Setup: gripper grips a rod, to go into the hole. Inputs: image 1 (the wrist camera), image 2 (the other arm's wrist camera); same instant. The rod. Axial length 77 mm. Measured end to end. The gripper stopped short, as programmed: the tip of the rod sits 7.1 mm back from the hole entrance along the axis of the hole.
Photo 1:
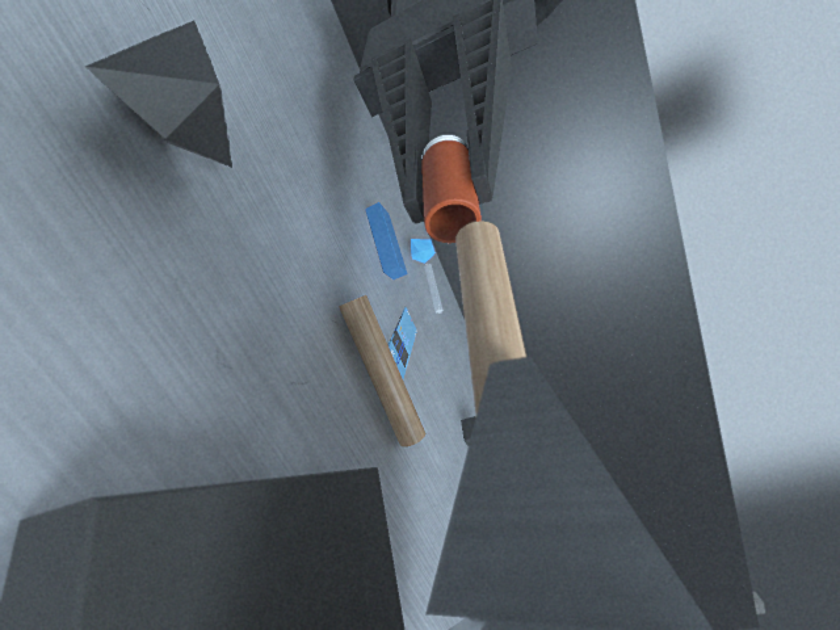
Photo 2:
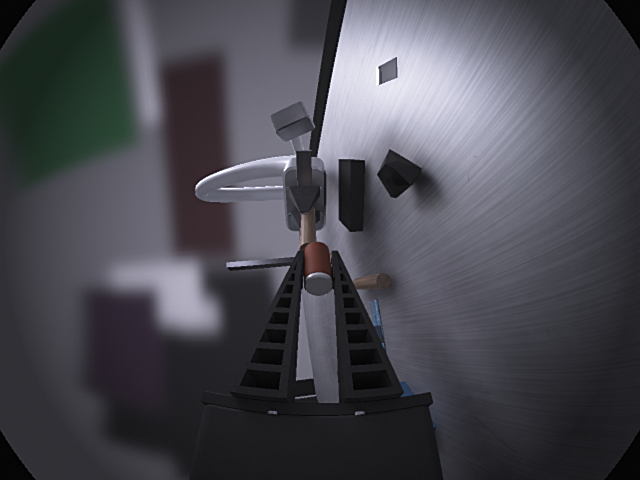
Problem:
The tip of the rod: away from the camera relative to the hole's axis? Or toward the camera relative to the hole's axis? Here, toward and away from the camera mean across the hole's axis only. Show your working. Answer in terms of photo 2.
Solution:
Photo 2: tip at (308, 250), hole at (316, 251)
Photo 1: tip at (477, 238), hole at (452, 223)
Let g be the gap along the axis, d the offset away from photo 2's camera, and s the offset to the right in photo 2
s ≈ -7.2 mm
In photo 2 it looks 1.6 mm out along the axis: 0.58 g - 0.81 d - 0.03 s = 1.6
In photo 1 it looks 6.1 mm out along the axis: 0.67 g + 0.73 d + 0.15 s = 6.1
Solving: g = 7.1 mm, d = 3.4 mm
Final answer: Away
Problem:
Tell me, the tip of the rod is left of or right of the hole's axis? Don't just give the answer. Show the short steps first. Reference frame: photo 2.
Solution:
Tip at (308, 250), hole at (316, 251)
Gap along the axis ≈ 7.1 mm
Pushed straight in, it lands at (308, 255)
Its miss has a component of 8.9 px left
Scale that way ≈ 1.24 px/mm
Offset = 8.9 / 1.24 = 7.2 mm
Final answer: Left
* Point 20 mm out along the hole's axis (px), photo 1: (457, 266)
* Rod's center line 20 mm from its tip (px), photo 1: (484, 283)
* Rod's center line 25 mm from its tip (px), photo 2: (308, 234)
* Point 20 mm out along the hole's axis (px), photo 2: (316, 238)
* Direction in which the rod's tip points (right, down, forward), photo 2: [0.04, 0.54, -0.84]
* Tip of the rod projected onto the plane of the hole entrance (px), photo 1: (474, 223)
